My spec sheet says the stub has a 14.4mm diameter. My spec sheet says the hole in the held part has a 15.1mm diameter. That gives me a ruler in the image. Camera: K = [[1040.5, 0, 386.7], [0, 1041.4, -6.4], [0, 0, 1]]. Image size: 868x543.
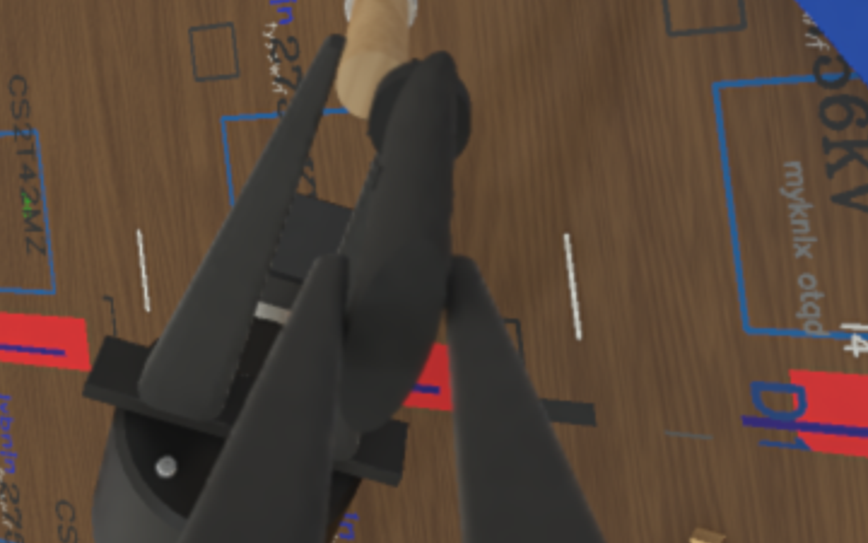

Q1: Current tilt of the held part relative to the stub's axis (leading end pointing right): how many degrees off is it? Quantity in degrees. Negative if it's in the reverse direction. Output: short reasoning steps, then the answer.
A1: Leading end at (421,106)
50 mm back along its center line: (406,223)
If it were straight, that would be at (424,223)
The difference has a component of 18.3 px left
At about 6.58 px/mm, that's 18.3 / 6.58 = 2.8 mm
Its tail end leans asin(2.8 / 50) = 3° that way, so its leading end points right
Final answer: 3
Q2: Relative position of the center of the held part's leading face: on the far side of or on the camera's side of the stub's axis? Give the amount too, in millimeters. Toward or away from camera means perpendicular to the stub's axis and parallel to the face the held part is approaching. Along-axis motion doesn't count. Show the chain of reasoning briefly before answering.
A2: Leading end at (421,106), stub at (372,85)
Gap along the axis ≈ 3.3 mm
Pushed straight on, it lands at (421,101)
Its miss has a component of 13.2 px away from the camera
Scale that way ≈ 4.7 px/mm
Offset = 13.2 / 4.7 = 2.8 mm
Final answer: 2.8 mm to the far side
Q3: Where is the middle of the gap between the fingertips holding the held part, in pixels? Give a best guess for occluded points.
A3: (395,271)
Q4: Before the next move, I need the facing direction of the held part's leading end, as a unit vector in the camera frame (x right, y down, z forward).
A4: [0.08, -0.25, 0.96]
